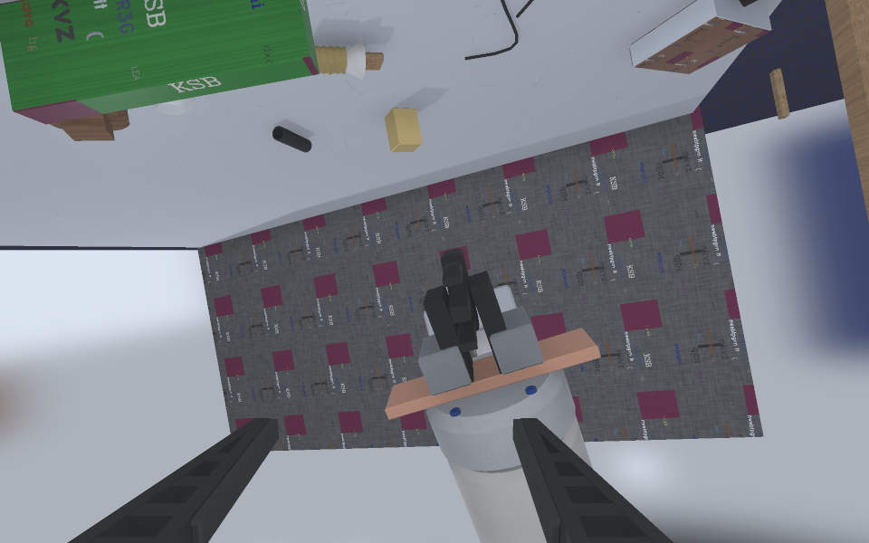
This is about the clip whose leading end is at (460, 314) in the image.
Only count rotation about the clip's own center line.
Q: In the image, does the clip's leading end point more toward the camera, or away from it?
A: Toward
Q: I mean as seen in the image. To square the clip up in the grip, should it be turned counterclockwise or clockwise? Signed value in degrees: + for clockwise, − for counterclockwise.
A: -6
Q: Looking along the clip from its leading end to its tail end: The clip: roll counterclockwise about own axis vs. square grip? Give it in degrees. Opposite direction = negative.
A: -6
